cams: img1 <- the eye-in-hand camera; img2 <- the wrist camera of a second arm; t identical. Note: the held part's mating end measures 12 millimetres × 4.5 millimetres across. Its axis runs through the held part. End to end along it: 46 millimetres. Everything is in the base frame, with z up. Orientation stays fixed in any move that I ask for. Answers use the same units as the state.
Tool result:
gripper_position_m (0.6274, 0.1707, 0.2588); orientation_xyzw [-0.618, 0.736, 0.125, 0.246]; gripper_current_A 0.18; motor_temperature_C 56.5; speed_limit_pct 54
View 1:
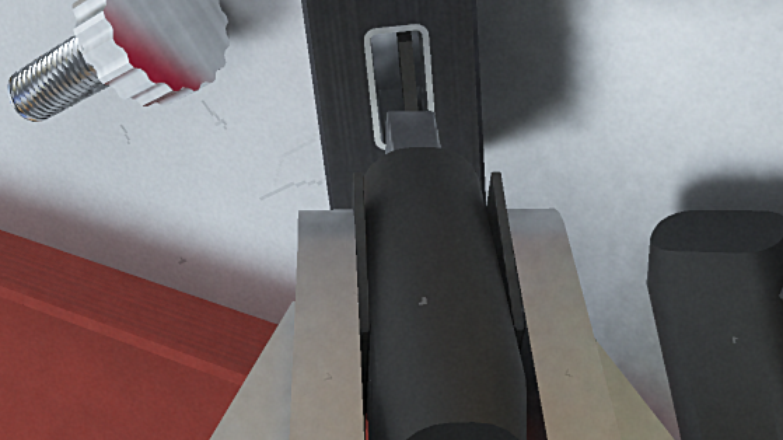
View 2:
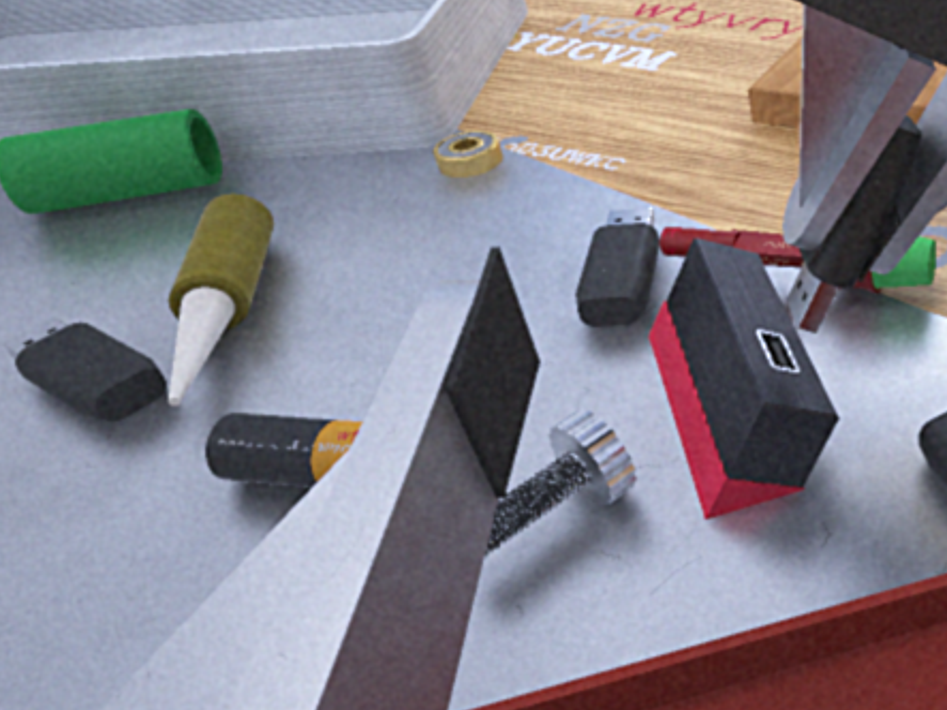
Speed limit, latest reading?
54%
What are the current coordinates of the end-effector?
(0.6274, 0.1707, 0.2588)
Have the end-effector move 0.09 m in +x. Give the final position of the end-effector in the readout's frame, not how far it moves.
(0.7174, 0.1707, 0.2588)
